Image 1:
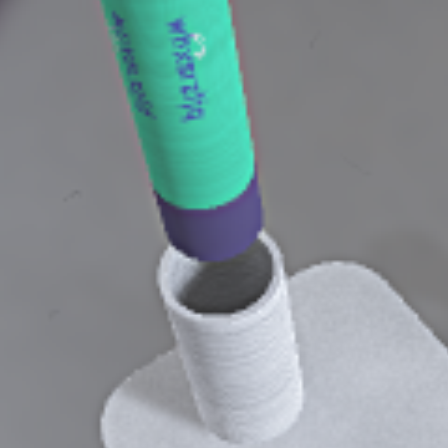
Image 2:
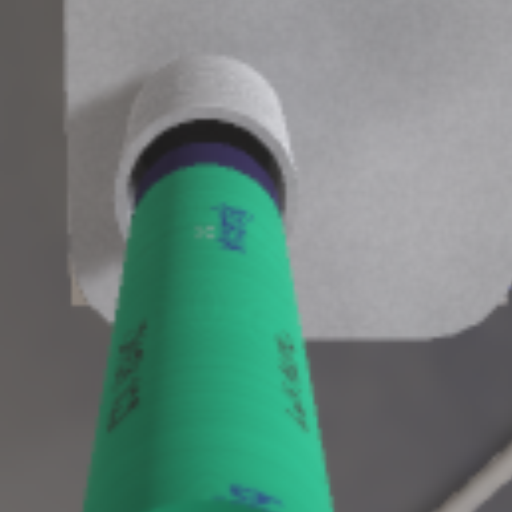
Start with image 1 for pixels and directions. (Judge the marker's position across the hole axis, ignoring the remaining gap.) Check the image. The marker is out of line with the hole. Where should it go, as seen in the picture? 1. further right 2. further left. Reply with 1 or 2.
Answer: 2

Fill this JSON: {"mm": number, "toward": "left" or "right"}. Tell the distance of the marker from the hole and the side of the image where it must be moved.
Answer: {"mm": 0.7, "toward": "left"}

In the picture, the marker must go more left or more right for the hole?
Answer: More left
